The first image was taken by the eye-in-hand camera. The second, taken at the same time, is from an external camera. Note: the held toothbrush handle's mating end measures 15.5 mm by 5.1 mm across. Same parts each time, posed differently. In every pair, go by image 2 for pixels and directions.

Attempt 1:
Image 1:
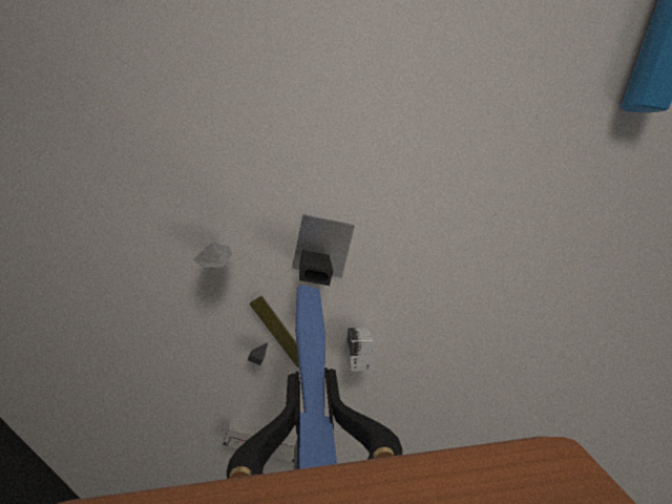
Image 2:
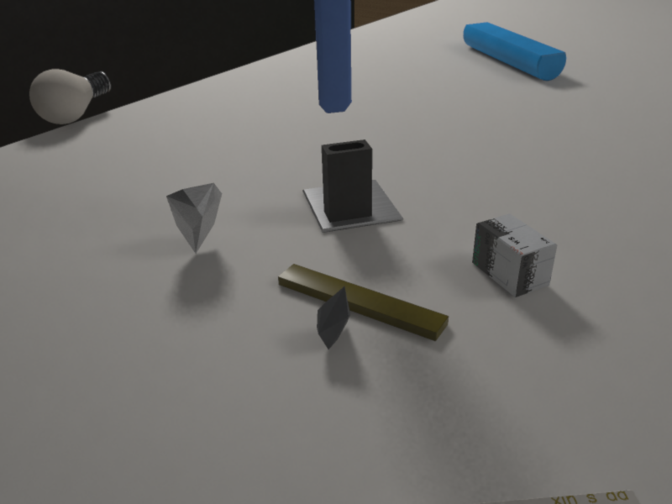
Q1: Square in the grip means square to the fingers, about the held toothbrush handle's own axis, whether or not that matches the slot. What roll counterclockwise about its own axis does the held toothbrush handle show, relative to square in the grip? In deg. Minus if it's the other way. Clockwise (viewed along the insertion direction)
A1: -19
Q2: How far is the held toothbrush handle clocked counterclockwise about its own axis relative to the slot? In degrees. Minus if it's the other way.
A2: -2
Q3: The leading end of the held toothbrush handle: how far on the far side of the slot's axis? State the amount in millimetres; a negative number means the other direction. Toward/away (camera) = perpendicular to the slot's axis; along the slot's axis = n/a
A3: -3.8
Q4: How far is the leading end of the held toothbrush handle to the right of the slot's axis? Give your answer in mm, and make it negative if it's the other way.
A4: -4.9
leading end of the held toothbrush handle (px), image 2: [335, 111]

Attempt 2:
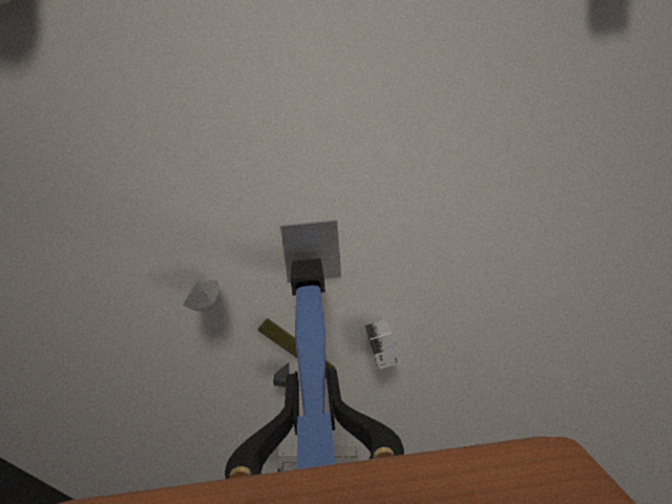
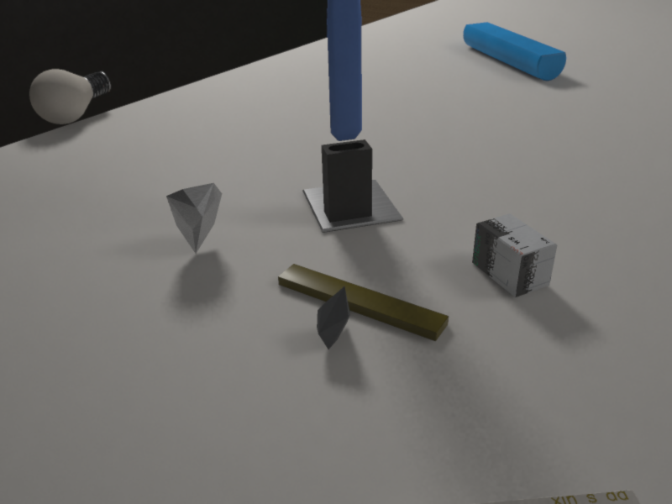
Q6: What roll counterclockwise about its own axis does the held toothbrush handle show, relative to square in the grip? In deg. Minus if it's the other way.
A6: 0
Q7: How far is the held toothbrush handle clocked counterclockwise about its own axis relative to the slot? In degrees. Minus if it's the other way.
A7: 0
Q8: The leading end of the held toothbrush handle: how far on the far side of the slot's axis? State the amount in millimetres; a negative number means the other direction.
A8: 0.0
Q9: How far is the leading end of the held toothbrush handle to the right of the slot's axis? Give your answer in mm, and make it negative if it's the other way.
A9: 0.0
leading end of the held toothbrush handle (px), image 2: [346, 139]

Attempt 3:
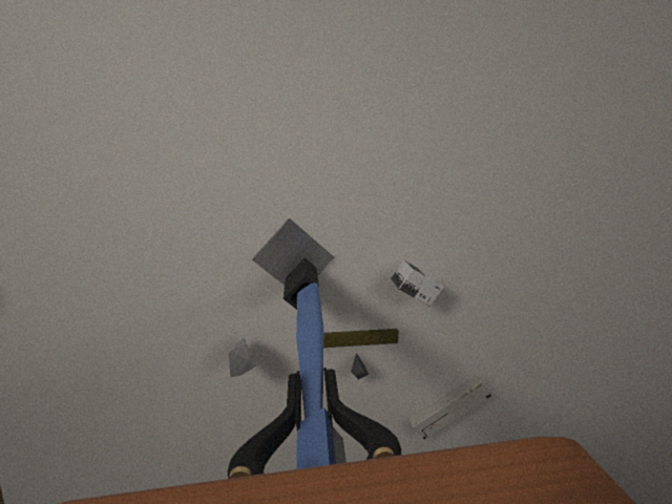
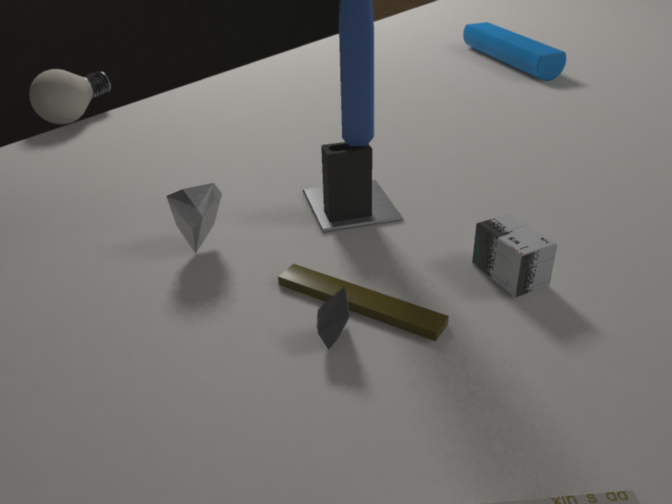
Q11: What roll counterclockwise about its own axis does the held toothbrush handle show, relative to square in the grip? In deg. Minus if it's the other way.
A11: 28
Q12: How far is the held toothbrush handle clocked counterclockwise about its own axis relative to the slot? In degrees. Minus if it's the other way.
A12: -14
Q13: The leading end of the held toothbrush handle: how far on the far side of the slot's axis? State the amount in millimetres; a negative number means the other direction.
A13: 0.5
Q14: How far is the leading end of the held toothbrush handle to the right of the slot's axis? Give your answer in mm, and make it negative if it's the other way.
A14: 5.6
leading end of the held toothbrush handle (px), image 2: [358, 144]
